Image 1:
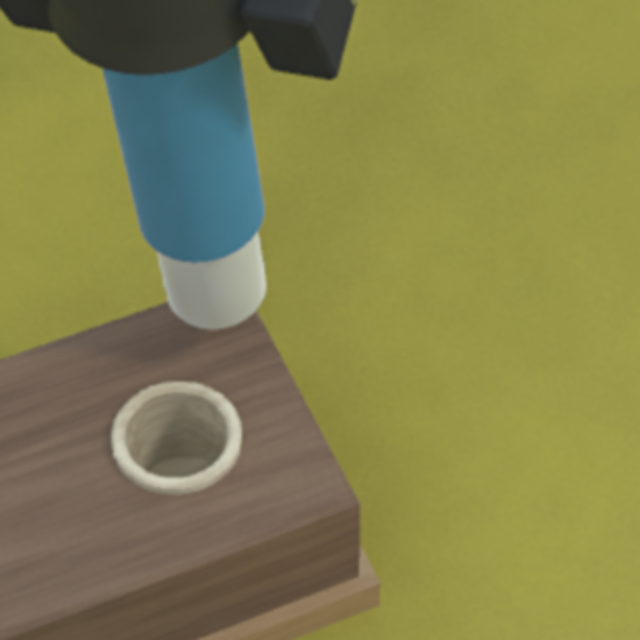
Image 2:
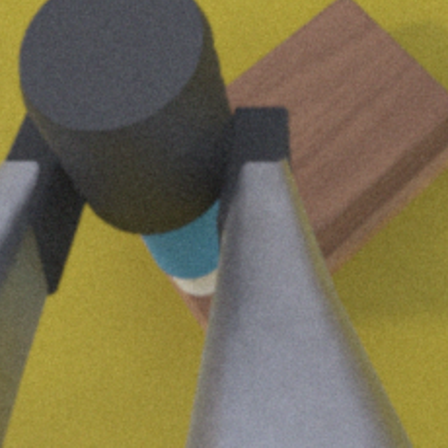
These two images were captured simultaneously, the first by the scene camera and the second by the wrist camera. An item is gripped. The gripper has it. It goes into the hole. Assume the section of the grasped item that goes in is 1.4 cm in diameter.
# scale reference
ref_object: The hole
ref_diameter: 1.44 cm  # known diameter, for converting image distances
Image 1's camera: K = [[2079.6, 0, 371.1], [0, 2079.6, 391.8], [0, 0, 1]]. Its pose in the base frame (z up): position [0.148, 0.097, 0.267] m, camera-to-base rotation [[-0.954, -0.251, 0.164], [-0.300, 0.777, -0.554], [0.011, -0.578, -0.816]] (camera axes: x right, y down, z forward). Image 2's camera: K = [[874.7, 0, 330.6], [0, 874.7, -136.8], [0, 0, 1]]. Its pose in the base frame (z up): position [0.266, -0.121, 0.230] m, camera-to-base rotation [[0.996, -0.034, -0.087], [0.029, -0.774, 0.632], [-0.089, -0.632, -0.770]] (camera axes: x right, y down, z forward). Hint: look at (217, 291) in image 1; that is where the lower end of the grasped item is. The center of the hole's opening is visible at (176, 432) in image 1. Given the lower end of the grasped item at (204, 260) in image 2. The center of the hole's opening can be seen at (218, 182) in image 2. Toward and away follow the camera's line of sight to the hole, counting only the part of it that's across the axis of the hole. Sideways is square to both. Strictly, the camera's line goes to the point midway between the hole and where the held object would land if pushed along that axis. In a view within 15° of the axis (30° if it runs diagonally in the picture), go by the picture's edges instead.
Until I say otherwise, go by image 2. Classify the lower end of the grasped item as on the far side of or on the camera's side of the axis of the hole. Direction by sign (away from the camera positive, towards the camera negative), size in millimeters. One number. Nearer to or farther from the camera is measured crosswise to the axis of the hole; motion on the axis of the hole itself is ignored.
-15.7
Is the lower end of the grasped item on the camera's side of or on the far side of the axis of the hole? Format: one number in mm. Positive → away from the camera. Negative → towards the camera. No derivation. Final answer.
-15.7
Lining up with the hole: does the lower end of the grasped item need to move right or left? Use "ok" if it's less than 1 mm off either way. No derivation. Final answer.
right
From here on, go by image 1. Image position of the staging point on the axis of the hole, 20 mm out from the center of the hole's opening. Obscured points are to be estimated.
(166, 346)
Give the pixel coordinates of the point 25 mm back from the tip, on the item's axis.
(193, 173)
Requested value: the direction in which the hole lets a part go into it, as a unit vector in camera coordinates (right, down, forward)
[-0.01, 0.58, 0.82]
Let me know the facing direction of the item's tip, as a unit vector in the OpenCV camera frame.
[0.06, 0.57, 0.82]
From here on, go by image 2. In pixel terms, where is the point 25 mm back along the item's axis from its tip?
(186, 219)
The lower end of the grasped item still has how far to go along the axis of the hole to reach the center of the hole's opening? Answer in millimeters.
8.1 mm
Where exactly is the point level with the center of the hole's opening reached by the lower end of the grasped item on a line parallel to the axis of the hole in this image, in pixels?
(211, 270)
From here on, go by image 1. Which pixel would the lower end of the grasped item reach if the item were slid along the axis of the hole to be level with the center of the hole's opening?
(219, 325)
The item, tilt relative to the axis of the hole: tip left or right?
right
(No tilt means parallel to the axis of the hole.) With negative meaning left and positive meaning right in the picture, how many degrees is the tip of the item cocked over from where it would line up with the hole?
4°
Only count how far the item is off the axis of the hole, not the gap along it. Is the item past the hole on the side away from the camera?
Yes
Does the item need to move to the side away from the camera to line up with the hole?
No
